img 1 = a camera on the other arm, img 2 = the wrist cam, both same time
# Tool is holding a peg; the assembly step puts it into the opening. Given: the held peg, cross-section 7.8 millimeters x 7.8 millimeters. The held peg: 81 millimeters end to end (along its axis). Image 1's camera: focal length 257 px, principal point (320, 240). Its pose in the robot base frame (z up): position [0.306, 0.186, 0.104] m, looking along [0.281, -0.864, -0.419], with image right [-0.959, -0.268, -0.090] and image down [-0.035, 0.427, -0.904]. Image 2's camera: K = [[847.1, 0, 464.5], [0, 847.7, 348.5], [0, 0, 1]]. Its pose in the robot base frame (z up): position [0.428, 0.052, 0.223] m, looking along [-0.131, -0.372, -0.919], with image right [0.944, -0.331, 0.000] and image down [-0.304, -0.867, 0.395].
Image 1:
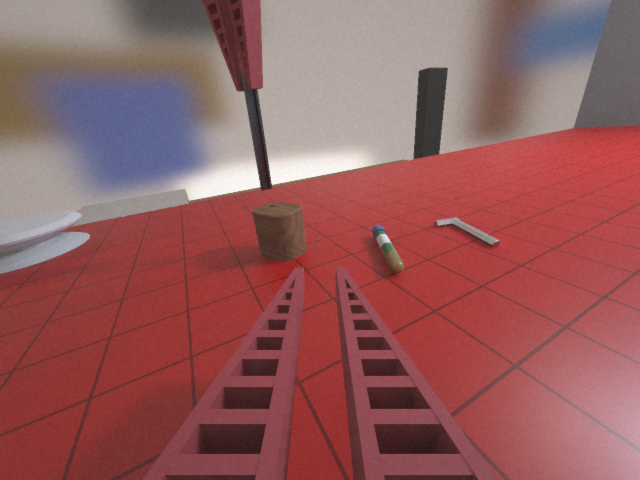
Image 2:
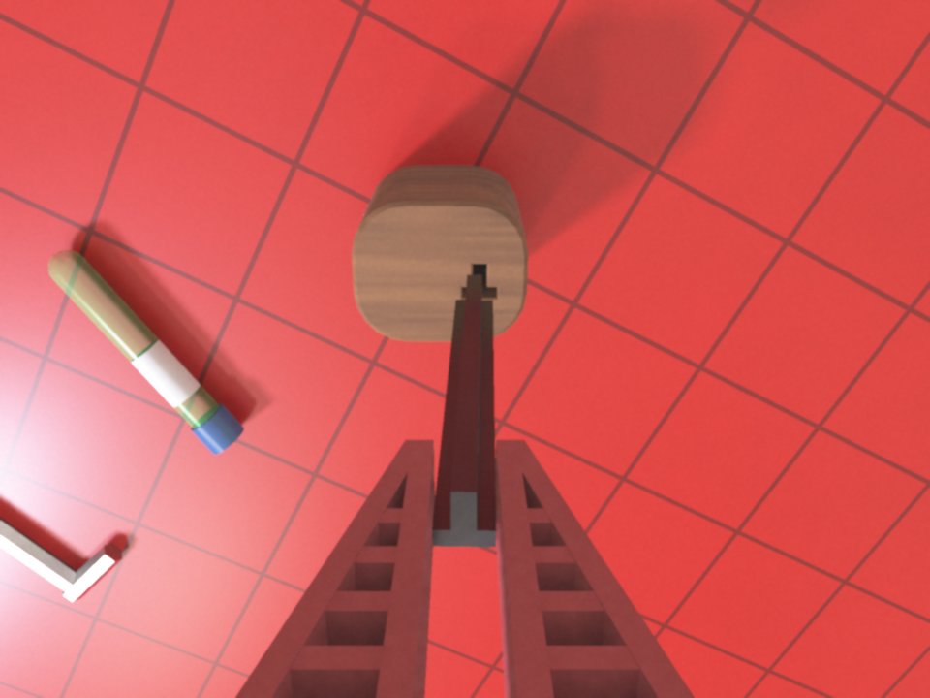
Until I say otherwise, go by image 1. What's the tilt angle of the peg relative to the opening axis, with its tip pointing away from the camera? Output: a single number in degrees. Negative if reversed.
+1
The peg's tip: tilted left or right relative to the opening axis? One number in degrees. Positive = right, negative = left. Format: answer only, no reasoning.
-1
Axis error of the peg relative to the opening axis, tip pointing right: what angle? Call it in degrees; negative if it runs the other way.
-1
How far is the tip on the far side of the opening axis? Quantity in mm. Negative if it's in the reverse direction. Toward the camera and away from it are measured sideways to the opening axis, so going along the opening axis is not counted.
-3.0
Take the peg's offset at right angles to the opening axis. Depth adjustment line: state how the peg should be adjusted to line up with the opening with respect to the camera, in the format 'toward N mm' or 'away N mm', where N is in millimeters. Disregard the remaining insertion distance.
away 3.0 mm
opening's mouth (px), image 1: (270, 206)
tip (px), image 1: (265, 189)
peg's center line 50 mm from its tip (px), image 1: (255, 123)
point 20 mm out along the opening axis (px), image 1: (266, 183)
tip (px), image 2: (474, 292)
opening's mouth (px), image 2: (479, 281)
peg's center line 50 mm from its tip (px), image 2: (469, 401)
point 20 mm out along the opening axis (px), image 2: (481, 312)
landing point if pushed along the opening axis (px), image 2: (473, 269)
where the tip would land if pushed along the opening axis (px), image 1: (269, 207)
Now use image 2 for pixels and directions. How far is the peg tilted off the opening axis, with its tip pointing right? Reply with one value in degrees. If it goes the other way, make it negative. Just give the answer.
+1
